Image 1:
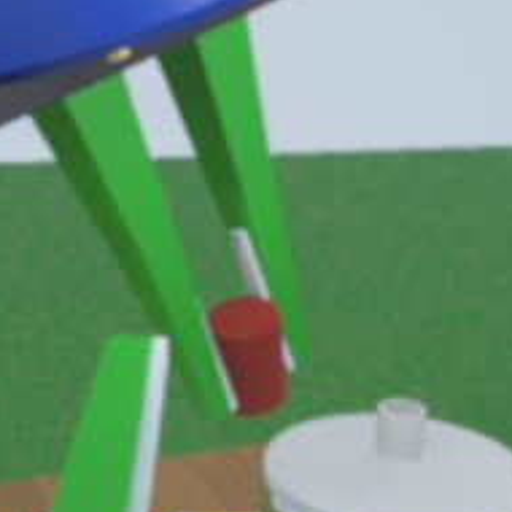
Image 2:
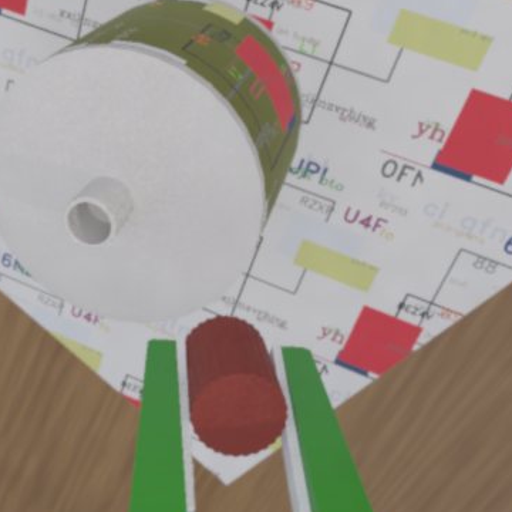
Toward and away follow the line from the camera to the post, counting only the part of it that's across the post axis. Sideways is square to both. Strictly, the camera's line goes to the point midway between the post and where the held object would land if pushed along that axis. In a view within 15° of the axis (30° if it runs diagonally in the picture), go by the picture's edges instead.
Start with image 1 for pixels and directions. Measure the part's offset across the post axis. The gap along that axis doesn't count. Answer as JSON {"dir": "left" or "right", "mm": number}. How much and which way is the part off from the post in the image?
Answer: {"dir": "left", "mm": 33.1}
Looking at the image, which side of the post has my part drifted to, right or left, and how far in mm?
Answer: Left, 33.1 mm
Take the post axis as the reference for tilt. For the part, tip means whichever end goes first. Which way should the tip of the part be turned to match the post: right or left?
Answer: Left
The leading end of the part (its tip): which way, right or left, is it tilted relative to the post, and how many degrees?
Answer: Right, 7°
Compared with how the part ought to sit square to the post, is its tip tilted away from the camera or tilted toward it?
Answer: Away from the camera
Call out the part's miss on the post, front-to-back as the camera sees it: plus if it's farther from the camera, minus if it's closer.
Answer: -8.8 mm
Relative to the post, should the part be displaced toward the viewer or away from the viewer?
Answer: Away from the viewer
